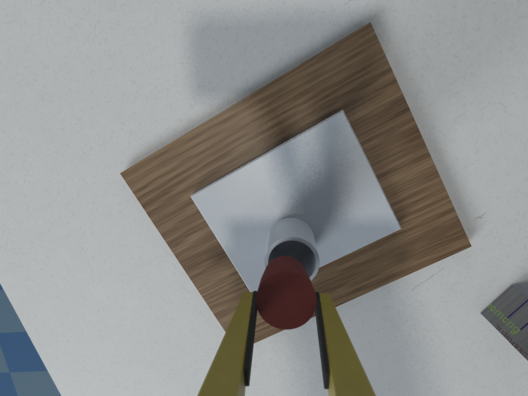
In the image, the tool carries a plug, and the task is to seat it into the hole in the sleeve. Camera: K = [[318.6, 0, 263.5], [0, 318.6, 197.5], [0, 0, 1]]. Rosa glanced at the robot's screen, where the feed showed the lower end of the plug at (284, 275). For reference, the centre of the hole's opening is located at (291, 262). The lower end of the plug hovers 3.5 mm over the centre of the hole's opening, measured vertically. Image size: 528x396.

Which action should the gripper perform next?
Swing the plug's rear end 7 degrees farther from the camera, pivoting on its leading end. Move the plug 3.5 mm right and 5.0 mm closer to the camera. Then push it straight in.
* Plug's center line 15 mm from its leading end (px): (285, 288)
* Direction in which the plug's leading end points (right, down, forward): [0.05, -0.12, 0.99]
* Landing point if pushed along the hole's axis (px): (284, 272)
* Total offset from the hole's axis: 6.1 mm
